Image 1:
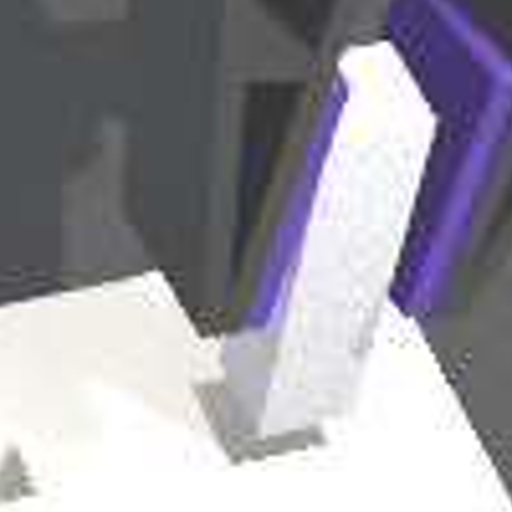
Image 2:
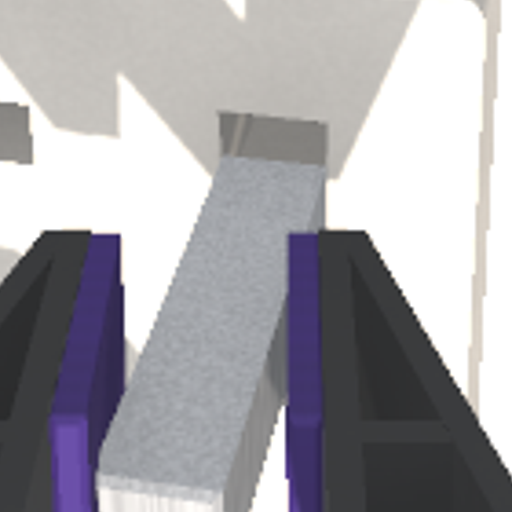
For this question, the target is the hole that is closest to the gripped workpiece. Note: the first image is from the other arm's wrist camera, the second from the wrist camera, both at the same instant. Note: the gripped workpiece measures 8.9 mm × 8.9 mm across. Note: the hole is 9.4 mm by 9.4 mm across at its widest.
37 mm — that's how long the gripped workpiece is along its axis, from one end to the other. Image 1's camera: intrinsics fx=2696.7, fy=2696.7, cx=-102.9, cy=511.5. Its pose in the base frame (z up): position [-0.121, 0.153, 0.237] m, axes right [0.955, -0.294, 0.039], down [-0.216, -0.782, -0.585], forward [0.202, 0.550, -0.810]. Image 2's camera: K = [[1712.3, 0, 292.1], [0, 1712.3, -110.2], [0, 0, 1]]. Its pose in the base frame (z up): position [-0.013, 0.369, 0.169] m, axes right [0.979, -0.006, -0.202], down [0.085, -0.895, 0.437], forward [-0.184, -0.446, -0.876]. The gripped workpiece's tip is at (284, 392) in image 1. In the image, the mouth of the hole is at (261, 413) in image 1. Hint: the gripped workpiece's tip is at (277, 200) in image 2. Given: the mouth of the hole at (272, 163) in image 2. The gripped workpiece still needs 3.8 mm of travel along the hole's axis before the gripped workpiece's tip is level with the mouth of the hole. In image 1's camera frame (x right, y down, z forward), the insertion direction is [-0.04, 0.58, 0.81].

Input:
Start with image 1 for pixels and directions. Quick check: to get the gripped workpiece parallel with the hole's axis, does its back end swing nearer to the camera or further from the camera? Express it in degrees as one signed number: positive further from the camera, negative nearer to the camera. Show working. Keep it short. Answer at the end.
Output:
Tip at (284, 392)
30 mm back along its center line: (343, 154)
If it were straight, that would be at (343, 154)
The difference has a component of 0.0 px further from the camera
At about 9.21 px/mm, that's 0.0 / 9.21 = 0.0 mm
Its back end leans asin(0.0 / 30) = 0° that way
Final answer: 0
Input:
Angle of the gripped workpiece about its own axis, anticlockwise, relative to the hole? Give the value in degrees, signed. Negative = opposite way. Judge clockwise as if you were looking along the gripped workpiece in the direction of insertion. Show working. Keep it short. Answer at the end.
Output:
Across its tip, its midline runs from (243, 402) to (325, 383)
Matched to the hole, that would run from (243, 401) to (325, 383)
So it's rolled about 1° anticlockwise
Final answer: 1
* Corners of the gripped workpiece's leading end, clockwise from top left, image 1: (226, 368), (308, 350), (342, 416), (260, 436)
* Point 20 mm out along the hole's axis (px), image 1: (297, 264)
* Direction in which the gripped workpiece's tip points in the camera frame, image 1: [-0.04, 0.58, 0.81]
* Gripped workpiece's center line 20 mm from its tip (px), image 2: (220, 359)
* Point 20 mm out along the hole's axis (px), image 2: (217, 314)
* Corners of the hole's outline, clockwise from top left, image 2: (218, 112), (325, 124), (325, 213), (221, 201)
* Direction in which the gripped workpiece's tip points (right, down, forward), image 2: [0.20, -0.44, 0.88]
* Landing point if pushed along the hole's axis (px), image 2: (286, 174)
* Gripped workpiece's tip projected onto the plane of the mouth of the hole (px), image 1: (277, 419)
